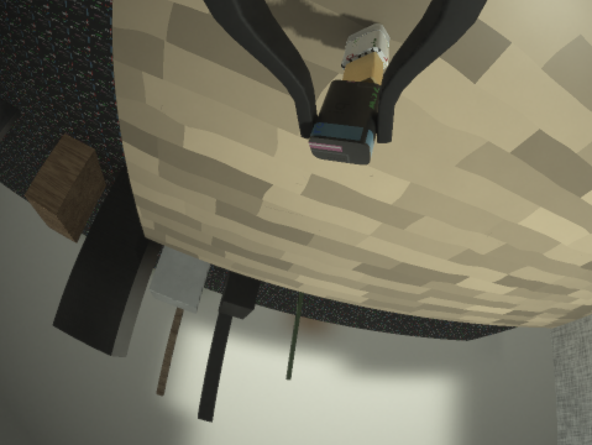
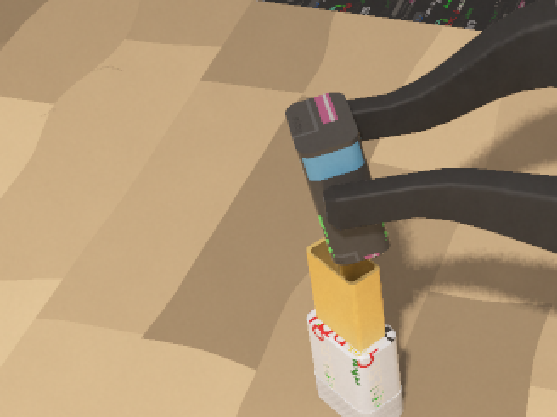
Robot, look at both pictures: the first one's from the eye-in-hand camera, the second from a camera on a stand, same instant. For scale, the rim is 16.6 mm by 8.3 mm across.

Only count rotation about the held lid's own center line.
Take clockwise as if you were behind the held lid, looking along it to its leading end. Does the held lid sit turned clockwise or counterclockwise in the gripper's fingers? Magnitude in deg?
Counterclockwise, 3°

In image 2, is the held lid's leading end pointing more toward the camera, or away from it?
Away

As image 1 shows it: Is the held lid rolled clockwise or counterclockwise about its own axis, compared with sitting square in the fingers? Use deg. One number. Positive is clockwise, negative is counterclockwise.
-3
